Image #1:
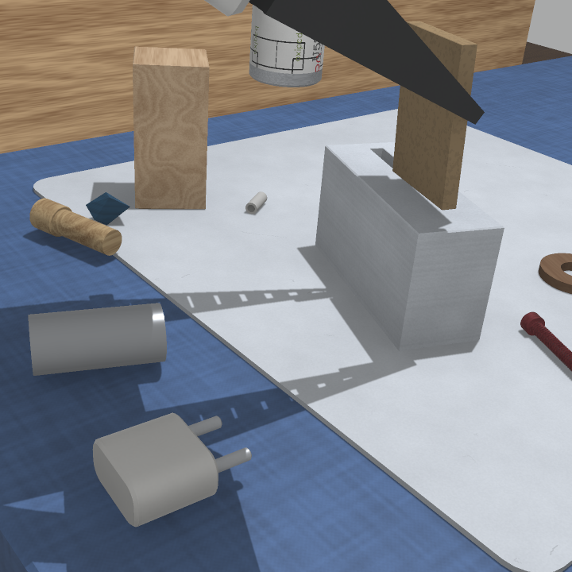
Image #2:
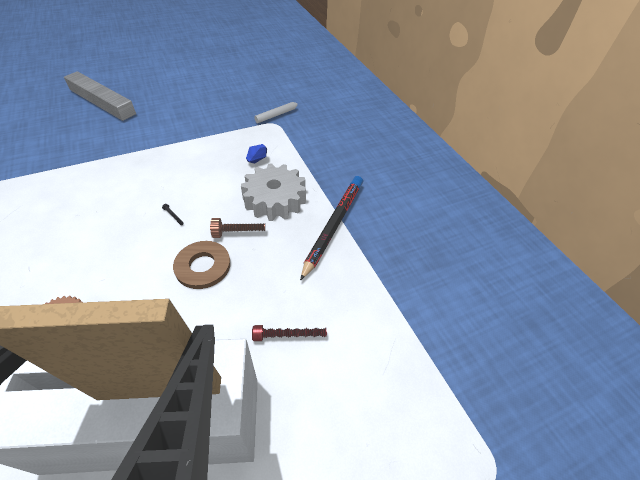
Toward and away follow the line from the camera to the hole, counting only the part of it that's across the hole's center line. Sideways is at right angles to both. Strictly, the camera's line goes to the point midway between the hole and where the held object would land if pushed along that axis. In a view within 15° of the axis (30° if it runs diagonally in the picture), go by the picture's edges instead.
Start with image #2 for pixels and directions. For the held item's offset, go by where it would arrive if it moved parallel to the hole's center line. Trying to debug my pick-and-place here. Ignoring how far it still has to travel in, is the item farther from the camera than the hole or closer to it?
Closer
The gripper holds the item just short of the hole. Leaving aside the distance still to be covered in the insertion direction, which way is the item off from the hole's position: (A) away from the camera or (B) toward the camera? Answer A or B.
B
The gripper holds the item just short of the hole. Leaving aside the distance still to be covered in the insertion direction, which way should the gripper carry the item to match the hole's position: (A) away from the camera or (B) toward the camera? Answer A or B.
A
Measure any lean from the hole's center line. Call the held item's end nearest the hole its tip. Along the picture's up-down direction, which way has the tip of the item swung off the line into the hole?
Upward
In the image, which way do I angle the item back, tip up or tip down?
Tip down
